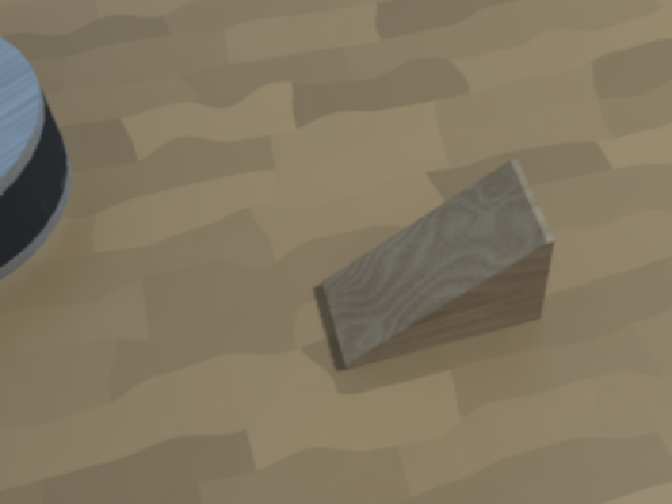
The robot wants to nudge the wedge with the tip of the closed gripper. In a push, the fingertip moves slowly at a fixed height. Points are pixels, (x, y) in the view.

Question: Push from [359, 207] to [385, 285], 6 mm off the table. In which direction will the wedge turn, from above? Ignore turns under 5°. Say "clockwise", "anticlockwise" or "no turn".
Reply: anticlockwise
